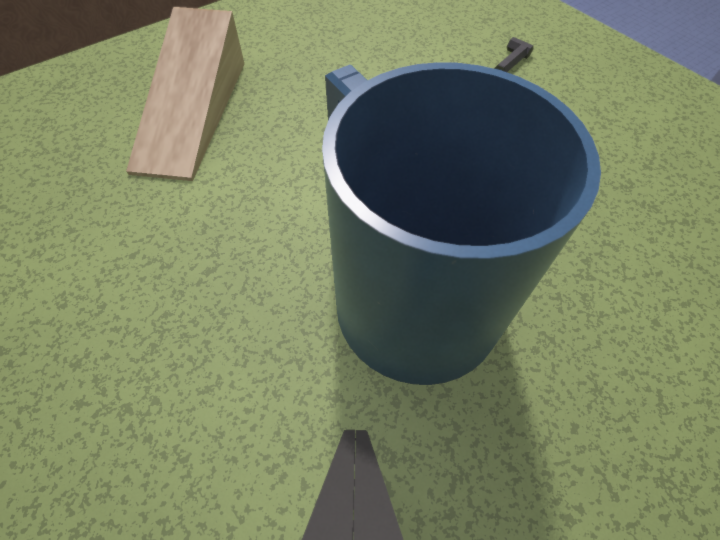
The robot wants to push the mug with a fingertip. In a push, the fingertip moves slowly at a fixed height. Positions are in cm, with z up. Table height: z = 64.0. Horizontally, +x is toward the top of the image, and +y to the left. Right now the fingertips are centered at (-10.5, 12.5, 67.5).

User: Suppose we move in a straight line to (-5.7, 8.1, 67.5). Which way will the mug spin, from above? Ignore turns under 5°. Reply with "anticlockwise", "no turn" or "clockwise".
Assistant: anticlockwise

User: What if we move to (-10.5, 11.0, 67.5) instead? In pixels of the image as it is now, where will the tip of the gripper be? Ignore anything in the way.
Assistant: (401, 433)

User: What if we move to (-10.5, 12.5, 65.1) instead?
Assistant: (355, 447)
